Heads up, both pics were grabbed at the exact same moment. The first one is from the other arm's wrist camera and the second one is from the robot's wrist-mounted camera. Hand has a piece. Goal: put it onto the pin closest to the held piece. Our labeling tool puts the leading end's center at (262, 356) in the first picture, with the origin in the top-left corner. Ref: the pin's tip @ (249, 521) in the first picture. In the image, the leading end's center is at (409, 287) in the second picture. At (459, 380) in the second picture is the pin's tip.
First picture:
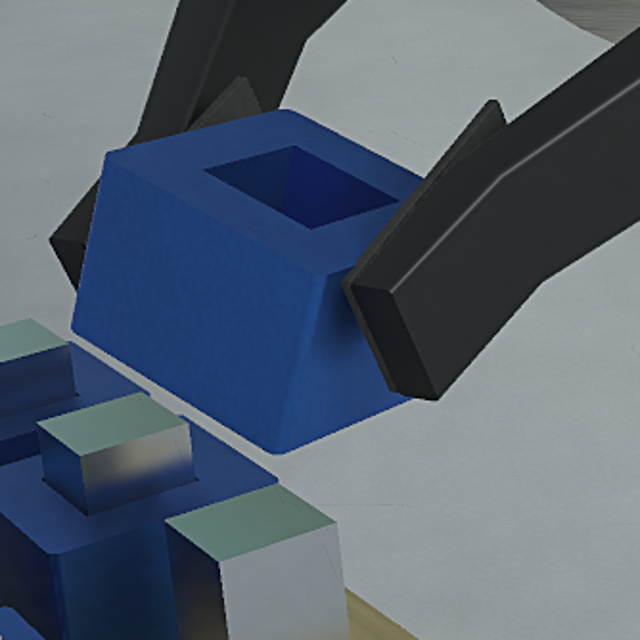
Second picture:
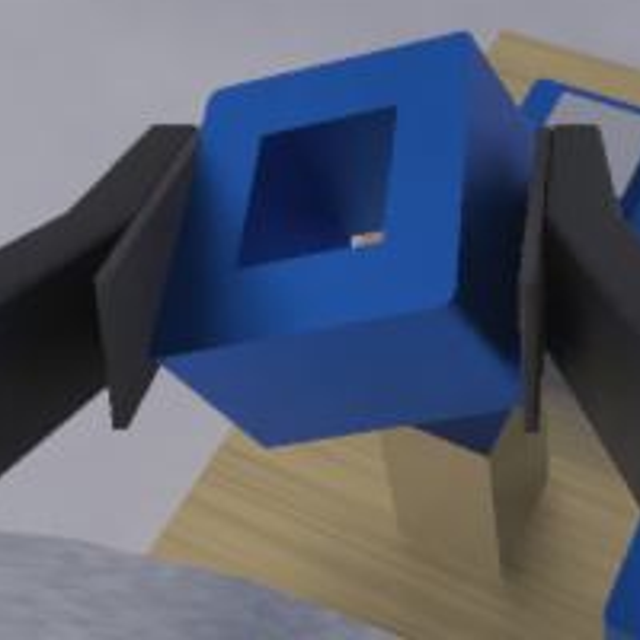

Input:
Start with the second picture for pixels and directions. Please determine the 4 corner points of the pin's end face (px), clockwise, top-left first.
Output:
(434, 310), (542, 351), (488, 458), (374, 411)
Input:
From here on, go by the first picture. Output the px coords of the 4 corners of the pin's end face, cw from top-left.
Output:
(163, 520), (278, 482), (337, 522), (219, 562)
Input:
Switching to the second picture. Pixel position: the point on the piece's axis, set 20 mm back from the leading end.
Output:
(319, 186)
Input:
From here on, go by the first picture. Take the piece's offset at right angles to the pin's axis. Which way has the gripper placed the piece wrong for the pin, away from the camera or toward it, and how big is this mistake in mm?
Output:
Toward the camera, 2 mm.
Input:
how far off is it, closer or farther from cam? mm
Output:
closer, 2 mm
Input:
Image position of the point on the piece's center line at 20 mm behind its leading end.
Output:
(302, 187)
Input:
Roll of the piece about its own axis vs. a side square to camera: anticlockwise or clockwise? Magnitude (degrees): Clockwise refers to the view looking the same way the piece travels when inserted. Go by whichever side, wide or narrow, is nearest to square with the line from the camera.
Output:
clockwise, 35.3°
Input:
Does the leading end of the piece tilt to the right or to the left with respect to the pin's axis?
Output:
left
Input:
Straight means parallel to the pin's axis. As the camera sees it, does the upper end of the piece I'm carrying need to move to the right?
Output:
No
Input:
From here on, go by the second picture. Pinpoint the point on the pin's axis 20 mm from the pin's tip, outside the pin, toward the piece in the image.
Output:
(446, 273)
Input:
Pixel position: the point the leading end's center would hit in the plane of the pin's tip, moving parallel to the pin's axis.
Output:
(425, 389)
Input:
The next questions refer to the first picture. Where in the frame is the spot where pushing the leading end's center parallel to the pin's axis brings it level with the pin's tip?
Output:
(283, 523)
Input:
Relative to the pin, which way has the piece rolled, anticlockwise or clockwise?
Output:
anticlockwise
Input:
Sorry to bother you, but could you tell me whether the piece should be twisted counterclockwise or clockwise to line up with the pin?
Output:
Clockwise
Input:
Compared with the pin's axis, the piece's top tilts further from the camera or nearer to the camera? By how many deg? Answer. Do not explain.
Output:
nearer, 8.8°
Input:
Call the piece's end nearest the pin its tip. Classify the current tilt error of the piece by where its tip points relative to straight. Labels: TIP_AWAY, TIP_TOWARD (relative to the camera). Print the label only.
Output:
TIP_AWAY
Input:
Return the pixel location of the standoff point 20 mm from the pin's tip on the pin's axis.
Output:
(227, 348)
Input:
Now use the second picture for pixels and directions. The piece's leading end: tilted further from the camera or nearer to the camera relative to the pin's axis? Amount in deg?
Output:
further, 1.9°
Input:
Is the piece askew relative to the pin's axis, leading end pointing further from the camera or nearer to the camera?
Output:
further
